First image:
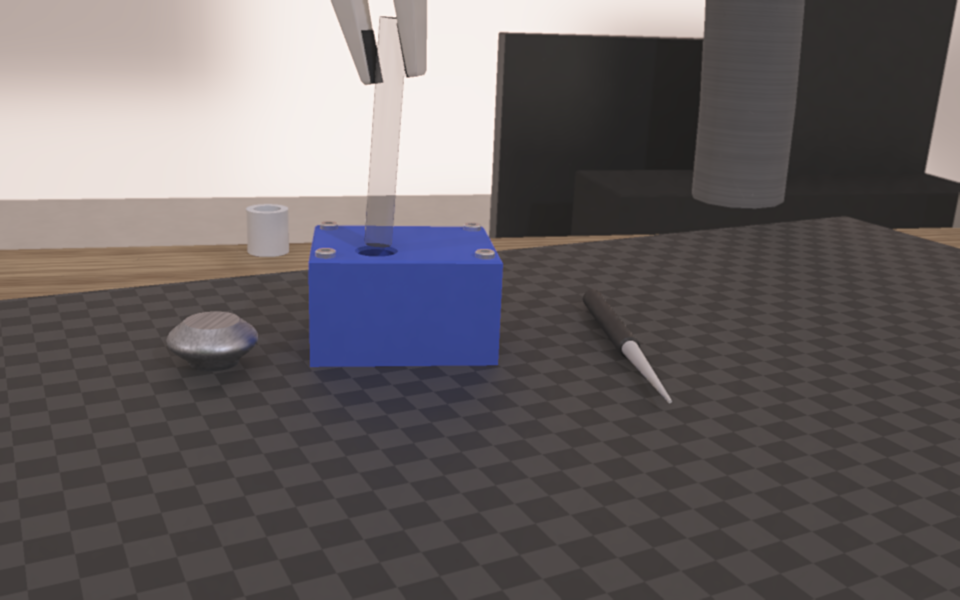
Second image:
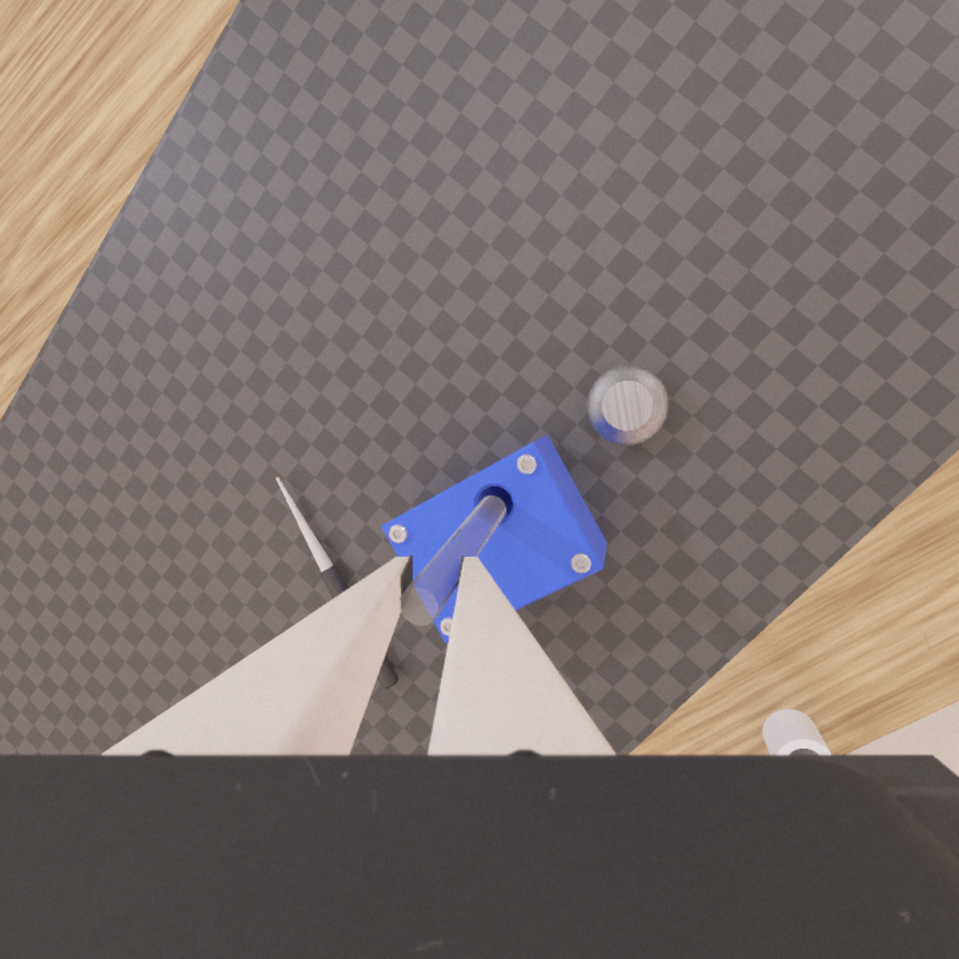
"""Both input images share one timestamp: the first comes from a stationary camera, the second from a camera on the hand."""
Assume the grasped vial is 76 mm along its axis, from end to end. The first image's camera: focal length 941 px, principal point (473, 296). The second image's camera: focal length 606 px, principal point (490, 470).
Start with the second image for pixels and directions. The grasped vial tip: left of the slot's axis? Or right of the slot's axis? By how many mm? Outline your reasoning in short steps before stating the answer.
Leading end at (493, 508), slot at (494, 504)
Gap along the axis ≈ 1.8 mm
Pushed straight in, it lands at (494, 507)
Its miss has a component of 0.1 px left
Scale that way ≈ 2.8 px/mm
Offset = 0.1 / 2.8 = 0.0 mm
=> 0.0 mm
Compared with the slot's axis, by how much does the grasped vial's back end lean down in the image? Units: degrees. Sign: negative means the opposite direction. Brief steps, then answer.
Leading end at (493, 508)
50 mm back along its center line: (451, 563)
If it were straight, that would be at (452, 542)
The difference has a component of 21.1 px down in the image
At about 3.64 px/mm, that's 21.1 / 3.64 = 5.8 mm
Its back end leans asin(5.8 / 50) = 7° that way, so its leading end points up in the image
=> 7
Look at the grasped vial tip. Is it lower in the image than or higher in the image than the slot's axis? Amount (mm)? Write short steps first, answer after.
Leading end at (493, 508), slot at (494, 504)
Gap along the axis ≈ 1.8 mm
Pushed straight in, it lands at (494, 507)
Its miss has a component of 2.9 px down in the image
Scale that way ≈ 2.82 px/mm
Offset = 2.9 / 2.82 = 1.0 mm
=> 1.0 mm lower
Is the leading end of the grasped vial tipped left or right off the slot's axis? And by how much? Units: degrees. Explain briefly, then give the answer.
Leading end at (493, 508)
50 mm back along its center line: (451, 563)
If it were straight, that would be at (452, 542)
The difference has a component of 1.5 px left
At about 3.6 px/mm, that's 1.5 / 3.6 = 0.4 mm
Its back end leans asin(0.4 / 50) = 0° that way
=> 0°
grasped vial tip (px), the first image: (377, 245)
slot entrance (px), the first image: (376, 250)
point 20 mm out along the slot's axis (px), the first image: (376, 193)
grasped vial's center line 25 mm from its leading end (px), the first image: (383, 172)
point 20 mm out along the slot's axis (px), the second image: (480, 515)
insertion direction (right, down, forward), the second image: [0.22, -0.12, 0.97]
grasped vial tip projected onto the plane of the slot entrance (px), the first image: (377, 250)
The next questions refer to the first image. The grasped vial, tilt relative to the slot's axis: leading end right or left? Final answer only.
left
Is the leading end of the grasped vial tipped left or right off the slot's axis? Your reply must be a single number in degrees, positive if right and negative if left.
-4
